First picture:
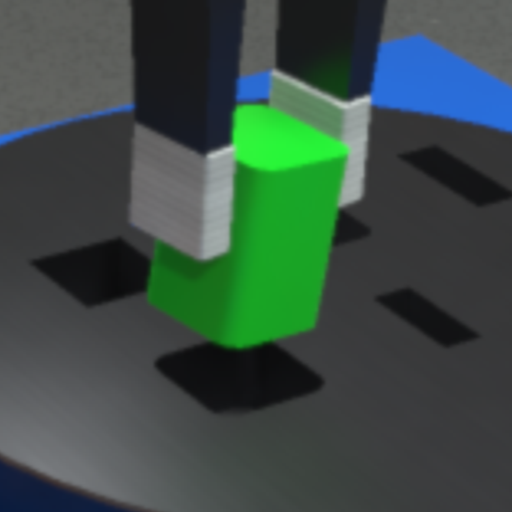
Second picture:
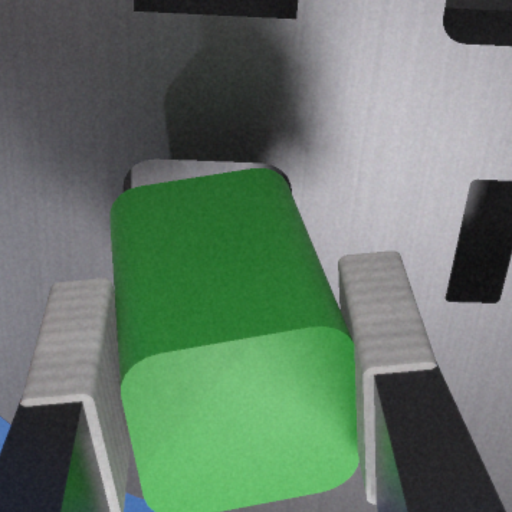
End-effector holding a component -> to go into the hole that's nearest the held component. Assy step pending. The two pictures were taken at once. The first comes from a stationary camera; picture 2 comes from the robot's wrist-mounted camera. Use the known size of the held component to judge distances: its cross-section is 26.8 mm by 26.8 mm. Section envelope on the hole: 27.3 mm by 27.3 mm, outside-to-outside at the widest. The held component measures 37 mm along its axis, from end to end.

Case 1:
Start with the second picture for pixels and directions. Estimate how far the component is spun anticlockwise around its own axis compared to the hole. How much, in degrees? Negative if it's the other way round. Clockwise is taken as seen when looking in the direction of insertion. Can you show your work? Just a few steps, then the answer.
Across its leading end, its midline runs from (119, 268) to (293, 239)
Matched to the hole, that would run from (118, 256) to (293, 250)
So it's rolled about 9° anticlockwise
So: 9
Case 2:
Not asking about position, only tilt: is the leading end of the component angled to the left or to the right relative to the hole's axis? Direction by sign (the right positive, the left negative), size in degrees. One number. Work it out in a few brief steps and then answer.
Leading end at (207, 253)
30 mm back along its center line: (237, 386)
If it were straight, that would be at (206, 386)
The difference has a component of 31.1 px to the right
At about 8.11 px/mm, that's 31.1 / 8.11 = 3.8 mm
Its rear end leans asin(3.8 / 30) = 7° that way, so its leading end points to the left
So: -7
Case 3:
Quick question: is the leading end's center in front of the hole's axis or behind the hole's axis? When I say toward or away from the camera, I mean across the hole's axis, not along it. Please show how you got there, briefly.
The second picture: leading end at (207, 253), hole at (205, 234)
The first picture: leading end at (230, 310), hole at (239, 373)
Let g be the gap along the axis, d the offset away from the second picture's camera, and s the offset to the right in the second picture
s ≈ 0.2 mm
In the second picture it looks 2.9 mm out along the axis: 0.52 g + 0.85 d = 2.9
In the first picture it looks 12.3 mm out along the axis: 0.87 g - 0.38 d + 0.31 s = 12.3
Solving: g = 12.3 mm, d = -4.1 mm
So: in front
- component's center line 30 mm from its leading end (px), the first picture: (256, 170)
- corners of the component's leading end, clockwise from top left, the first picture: (136, 295), (231, 271), (325, 325), (229, 351)
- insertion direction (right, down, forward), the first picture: [-0.04, 0.87, 0.49]
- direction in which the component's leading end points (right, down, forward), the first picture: [-0.15, 0.89, 0.42]
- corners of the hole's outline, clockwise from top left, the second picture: (122, 157), (294, 164), (280, 303), (124, 298)
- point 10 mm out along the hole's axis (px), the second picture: (205, 268)
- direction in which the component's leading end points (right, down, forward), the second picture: [-0.16, -0.53, 0.84]
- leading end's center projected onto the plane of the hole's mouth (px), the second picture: (207, 213)
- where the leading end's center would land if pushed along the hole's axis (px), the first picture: (227, 364)
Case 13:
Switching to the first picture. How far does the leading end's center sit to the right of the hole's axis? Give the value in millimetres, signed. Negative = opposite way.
-2.5
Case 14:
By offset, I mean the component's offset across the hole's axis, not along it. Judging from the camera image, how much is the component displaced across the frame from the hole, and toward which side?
2.5 mm toward the left
